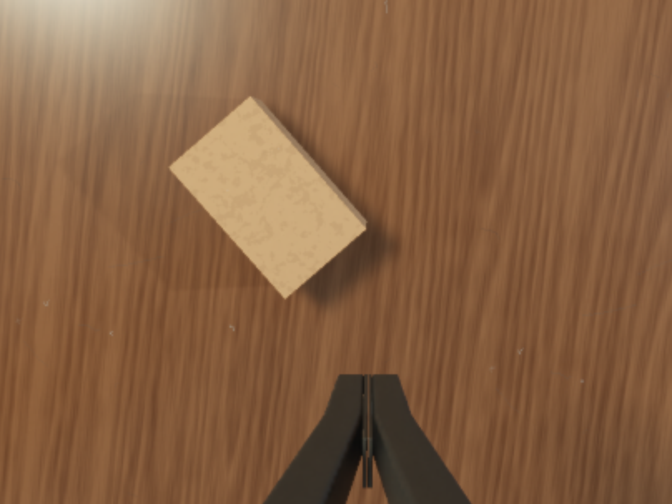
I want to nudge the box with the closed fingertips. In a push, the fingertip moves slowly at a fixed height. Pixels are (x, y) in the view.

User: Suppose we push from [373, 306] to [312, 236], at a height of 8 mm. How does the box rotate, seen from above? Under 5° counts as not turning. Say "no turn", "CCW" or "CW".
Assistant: no turn
